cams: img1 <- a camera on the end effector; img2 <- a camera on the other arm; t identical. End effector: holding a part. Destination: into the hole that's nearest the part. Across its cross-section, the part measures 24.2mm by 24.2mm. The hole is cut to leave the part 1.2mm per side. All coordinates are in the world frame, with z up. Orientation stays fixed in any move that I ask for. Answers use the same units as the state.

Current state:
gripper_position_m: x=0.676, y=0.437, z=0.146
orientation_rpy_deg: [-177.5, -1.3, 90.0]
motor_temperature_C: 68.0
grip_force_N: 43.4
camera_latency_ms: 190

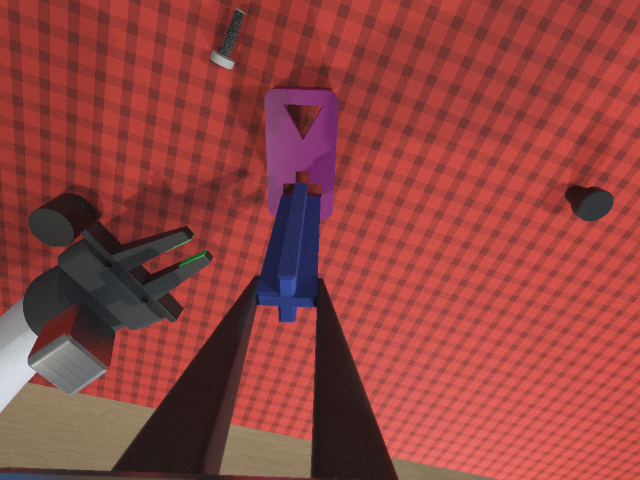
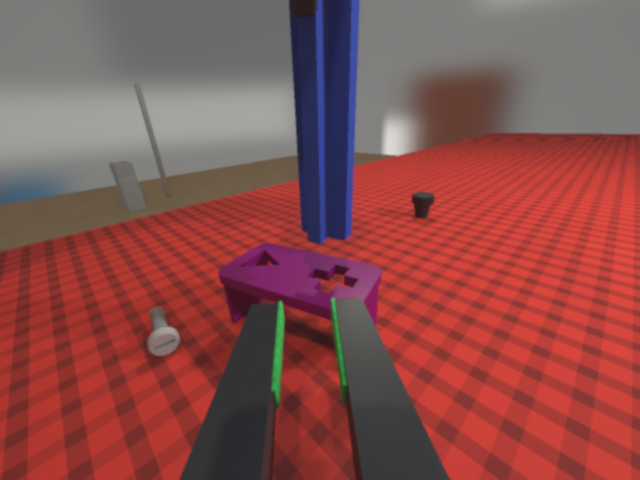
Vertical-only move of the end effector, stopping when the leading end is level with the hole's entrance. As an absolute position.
x=0.676, y=0.437, z=0.121
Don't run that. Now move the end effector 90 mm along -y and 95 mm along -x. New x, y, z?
x=0.581, y=0.347, z=0.146
